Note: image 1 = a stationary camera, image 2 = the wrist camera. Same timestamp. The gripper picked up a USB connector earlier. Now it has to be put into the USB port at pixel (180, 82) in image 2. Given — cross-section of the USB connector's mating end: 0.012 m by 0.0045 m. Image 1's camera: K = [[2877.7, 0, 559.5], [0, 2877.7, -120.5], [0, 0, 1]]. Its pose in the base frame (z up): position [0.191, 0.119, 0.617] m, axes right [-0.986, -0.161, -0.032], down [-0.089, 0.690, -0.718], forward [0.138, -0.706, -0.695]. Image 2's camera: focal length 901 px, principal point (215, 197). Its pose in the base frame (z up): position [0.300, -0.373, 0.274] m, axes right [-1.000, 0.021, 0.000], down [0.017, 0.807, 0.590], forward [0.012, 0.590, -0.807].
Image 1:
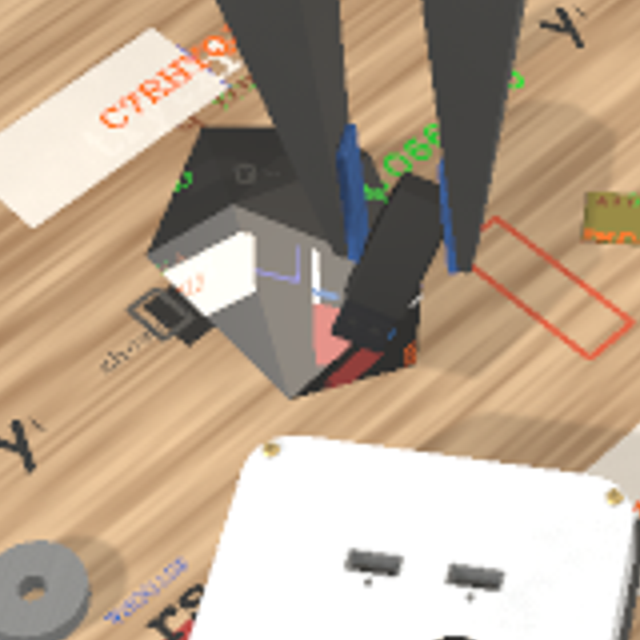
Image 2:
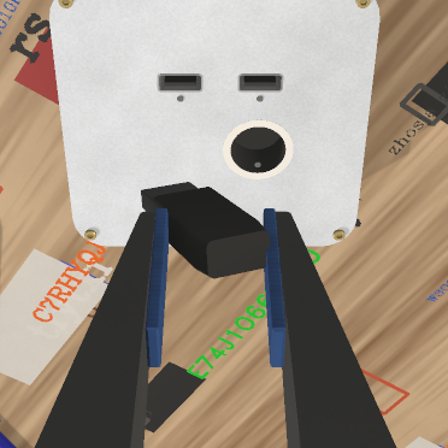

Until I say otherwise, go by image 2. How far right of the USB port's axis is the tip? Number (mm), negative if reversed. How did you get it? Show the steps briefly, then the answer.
Tip at (166, 194), USB port at (180, 82)
Gap along the axis ≈ 72.4 mm
Pushed straight in, it lands at (176, 51)
Its miss has a component of 5.4 px left
Scale that way ≈ 3.34 px/mm
Offset = 5.4 / 3.34 = 1.6 mm
=> -1.6

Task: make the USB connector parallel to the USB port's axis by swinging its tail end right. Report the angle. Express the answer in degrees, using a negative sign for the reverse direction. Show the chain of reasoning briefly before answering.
Tip at (166, 194)
30 mm back along its center line: (213, 233)
If it were straight, that would be at (159, 280)
The difference has a component of 50.2 px right
At about 4.93 px/mm, that's 50.2 / 4.93 = 10.2 mm
Its tail end leans asin(10.2 / 30) = 20° that way, so its tip points left
=> -20

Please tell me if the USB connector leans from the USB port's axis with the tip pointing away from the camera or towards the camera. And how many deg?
away, 21°

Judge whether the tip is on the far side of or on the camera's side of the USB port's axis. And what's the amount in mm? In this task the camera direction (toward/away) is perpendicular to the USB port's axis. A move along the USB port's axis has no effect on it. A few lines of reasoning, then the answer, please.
Image 2: tip at (166, 194), USB port at (180, 82)
Image 1: tip at (356, 339), USB port at (373, 563)
Let g be the gap along the axis, d the offset away from image 2's camera, and s the offset to the right in image 2
s ≈ -1.6 mm
In image 2 it looks 25.8 mm out along the axis: 0.48 g + 0.87 d + 0.01 s = 25.8
In image 1 it looks 48.1 mm out along the axis: 0.54 g - 0.76 d - 0.35 s = 48.1
Solving: g = 73.1 mm, d = -10.6 mm
=> camera's side, 10.6 mm
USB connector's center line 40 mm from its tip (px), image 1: (423, 202)
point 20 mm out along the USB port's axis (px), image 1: (366, 515)
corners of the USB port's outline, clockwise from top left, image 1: (350, 550), (402, 557), (397, 576), (344, 568)
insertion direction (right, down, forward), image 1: [0.03, 0.72, 0.70]
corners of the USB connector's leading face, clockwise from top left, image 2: (140, 189), (189, 181), (190, 199), (142, 208)
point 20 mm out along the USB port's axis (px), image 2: (177, 117)
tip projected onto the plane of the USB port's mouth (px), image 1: (381, 524)

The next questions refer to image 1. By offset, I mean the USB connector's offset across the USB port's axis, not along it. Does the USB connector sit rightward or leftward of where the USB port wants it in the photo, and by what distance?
Rightward, 3.0 mm
